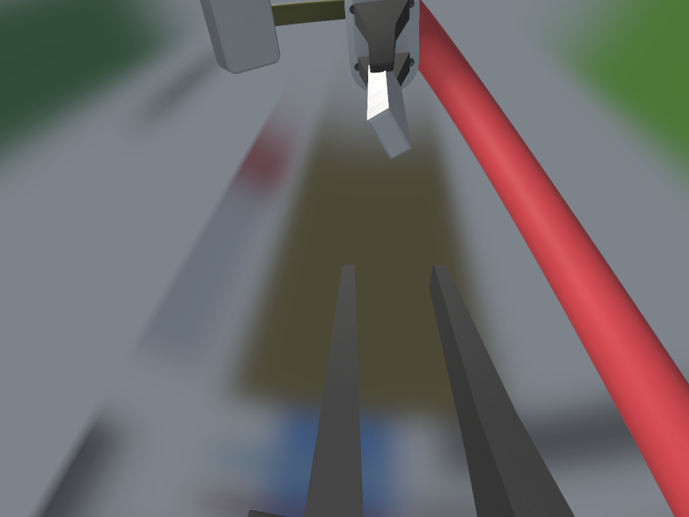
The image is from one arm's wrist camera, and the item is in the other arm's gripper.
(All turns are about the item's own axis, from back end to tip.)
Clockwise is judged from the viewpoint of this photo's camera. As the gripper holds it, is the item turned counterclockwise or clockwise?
counterclockwise
